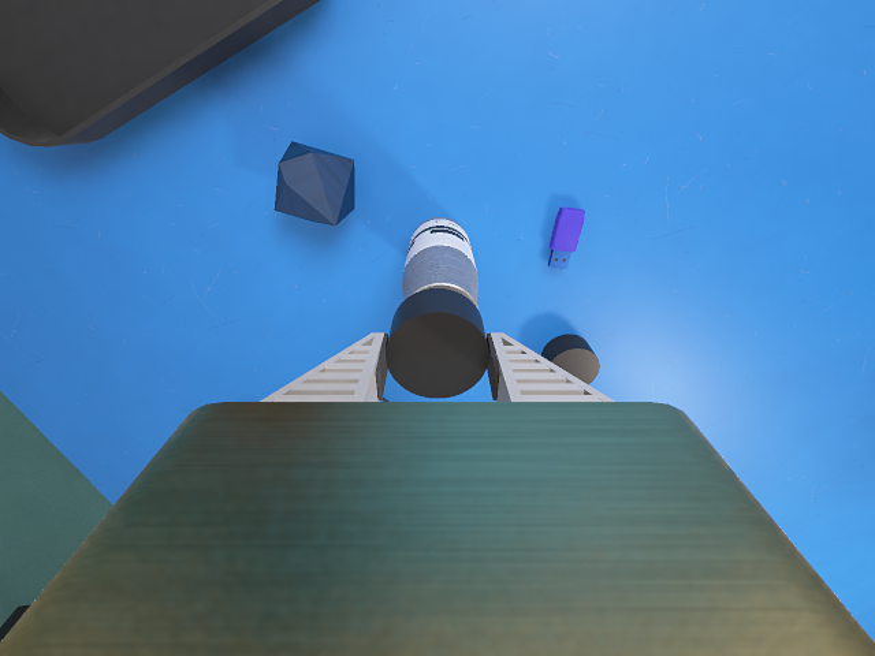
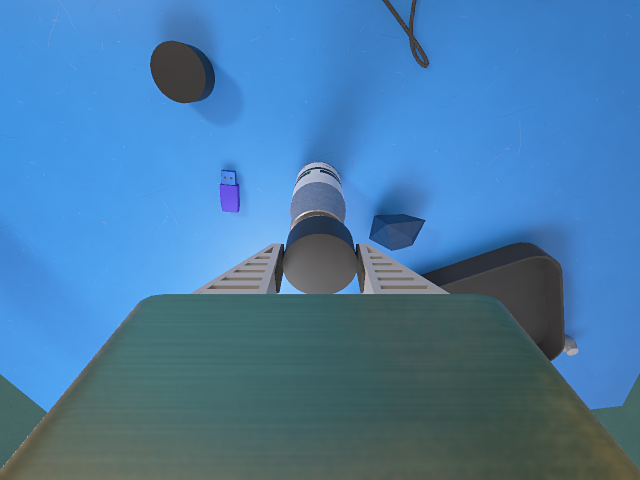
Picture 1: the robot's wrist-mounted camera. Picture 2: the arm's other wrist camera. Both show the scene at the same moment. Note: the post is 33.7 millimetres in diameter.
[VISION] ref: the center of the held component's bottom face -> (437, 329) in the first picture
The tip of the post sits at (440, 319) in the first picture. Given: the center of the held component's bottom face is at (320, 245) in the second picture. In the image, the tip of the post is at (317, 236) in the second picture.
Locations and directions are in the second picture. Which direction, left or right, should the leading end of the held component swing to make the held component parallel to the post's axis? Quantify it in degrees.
0.0°
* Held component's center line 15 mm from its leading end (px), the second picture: (320, 260)
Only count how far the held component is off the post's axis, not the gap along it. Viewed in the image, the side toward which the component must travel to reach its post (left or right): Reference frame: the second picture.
Left
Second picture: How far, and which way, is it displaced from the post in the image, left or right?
1.5 mm right
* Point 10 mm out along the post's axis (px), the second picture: (317, 245)
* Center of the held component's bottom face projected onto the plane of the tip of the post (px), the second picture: (320, 237)
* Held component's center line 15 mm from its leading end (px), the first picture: (437, 350)
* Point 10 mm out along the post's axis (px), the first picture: (441, 331)
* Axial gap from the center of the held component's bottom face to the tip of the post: 9.7 mm
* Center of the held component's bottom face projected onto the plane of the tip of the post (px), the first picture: (437, 318)
